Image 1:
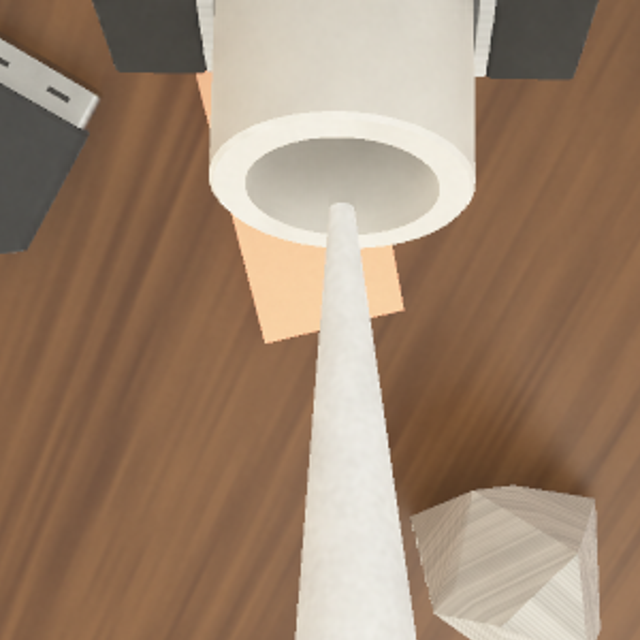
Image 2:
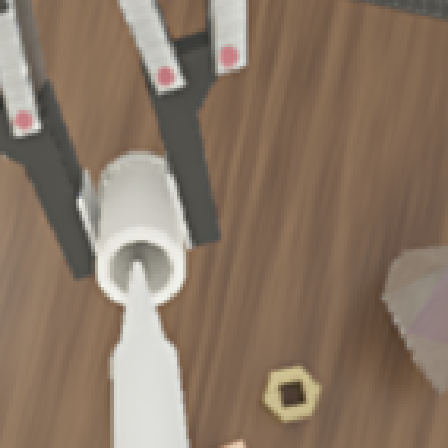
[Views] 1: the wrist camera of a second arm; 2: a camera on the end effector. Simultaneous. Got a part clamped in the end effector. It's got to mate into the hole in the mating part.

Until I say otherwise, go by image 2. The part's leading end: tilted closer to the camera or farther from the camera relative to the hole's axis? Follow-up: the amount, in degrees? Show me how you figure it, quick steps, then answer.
If it were straight, the part would be seen about 28° from end-on
It's seen about 27° from end-on
Its back end leans 28 - 27 = 1° closer to the camera, so its leading end points farther from the camera
Final answer: Farther, 1°

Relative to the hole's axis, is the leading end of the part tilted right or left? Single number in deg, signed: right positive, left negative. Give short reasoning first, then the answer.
Leading end at [136, 265]
50 mm back along its center line: [146, 386]
If it were straight, that would be at [136, 390]
The difference has a component of 9.6 px right
At about 5.22 px/mm, that's 9.6 / 5.22 = 1.8 mm
Its back end leans asin(1.8 / 50) = 2° that way, so its leading end points left
Final answer: -2

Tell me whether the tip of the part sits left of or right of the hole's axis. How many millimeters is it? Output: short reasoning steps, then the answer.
Leading end at [136, 265], hole at [140, 269]
Gap along the axis ≈ 3.5 mm
Pushed straight in, it lands at [136, 258]
Its miss has a component of 3.9 px left
Scale that way ≈ 4.07 px/mm
Offset = 3.9 / 4.07 = 1.0 mm
Final answer: Left, 1.0 mm

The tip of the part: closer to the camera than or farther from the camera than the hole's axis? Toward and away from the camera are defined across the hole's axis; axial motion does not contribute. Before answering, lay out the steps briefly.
Image 2: leading end at [136, 265], hole at [140, 269]
Image 1: leading end at [341, 208], hole at [342, 189]
Let g be the gap along the axis, d the offset away from image 2's camera, and s the offset to the right in image 2
s ≈ -1.0 mm
In image 2 it looks -1.1 mm out along the axis: 0.48 g + 0.88 d = -1.1
In image 1 it looks 1.5 mm out along the axis: 0.88 g + 0.46 d + 0.13 s = 1.5
Solving: g = 3.5 mm, d = -3.2 mm
Final answer: Closer
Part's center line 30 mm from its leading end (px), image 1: [353, 573]
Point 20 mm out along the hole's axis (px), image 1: [340, 419]
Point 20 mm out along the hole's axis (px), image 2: [141, 312]
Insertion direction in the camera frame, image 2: [-0.02, -0.61, 0.79]
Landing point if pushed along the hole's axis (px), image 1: [342, 169]

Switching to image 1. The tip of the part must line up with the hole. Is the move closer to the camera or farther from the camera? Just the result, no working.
Farther

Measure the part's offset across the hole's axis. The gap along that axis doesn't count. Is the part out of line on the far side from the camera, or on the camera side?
On the camera side, 3.3 mm.

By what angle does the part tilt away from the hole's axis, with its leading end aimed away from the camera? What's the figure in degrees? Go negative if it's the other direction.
0
